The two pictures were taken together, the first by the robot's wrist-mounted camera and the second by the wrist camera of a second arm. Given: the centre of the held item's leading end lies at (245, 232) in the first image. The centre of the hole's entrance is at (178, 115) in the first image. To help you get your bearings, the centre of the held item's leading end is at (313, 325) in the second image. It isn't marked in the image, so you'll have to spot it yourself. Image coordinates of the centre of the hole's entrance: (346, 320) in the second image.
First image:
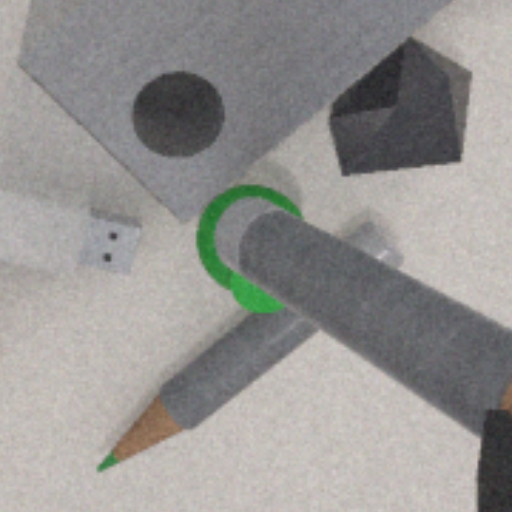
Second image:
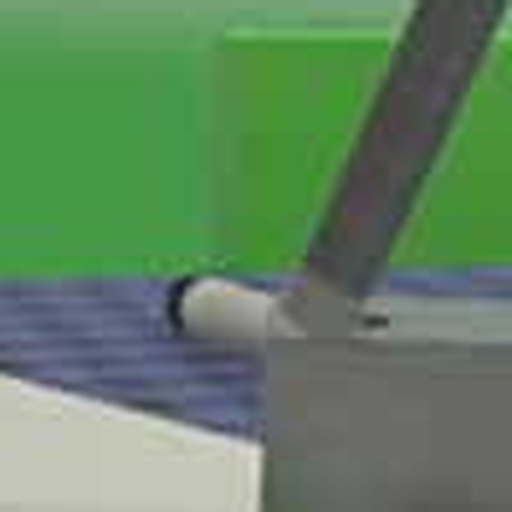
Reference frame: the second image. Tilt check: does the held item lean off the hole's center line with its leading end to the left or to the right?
left
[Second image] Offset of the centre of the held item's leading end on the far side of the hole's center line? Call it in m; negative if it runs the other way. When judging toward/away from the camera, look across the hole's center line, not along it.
-0.021
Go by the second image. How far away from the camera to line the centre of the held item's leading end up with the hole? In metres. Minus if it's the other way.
0.021
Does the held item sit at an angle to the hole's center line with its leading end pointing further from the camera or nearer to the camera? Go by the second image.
further
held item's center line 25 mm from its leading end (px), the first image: (335, 286)
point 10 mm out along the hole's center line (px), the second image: (348, 257)
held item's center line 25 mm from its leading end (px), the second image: (383, 173)
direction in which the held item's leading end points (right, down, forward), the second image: [-0.40, 0.88, 0.25]
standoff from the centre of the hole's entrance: 0.003 m
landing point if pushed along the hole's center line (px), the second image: (312, 346)
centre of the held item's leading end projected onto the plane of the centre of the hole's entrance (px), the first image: (243, 223)
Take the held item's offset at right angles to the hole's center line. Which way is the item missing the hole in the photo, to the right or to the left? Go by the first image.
It's missing it to the right.
